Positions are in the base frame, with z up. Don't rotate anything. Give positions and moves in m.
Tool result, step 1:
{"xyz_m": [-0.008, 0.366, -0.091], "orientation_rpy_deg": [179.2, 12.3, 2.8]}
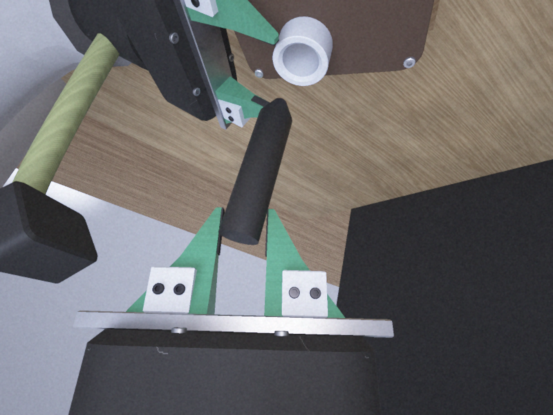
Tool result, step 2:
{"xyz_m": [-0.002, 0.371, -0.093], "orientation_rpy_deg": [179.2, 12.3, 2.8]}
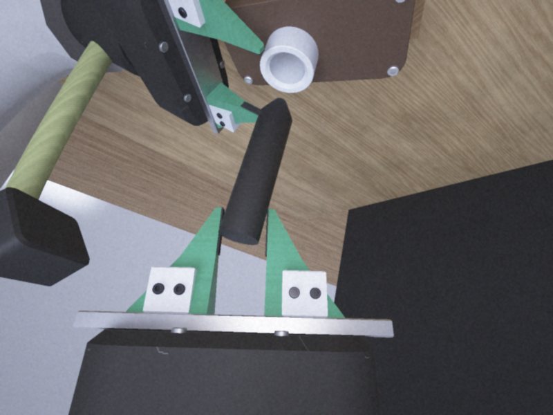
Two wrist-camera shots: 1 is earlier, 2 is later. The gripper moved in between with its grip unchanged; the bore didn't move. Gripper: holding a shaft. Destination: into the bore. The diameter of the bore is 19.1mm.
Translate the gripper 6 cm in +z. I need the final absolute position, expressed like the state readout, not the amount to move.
[-0.002, 0.371, -0.033]
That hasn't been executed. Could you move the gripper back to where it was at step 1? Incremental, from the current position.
[-0.006, -0.005, 0.002]
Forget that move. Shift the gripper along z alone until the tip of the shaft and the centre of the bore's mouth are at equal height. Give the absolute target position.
[-0.002, 0.371, -0.104]
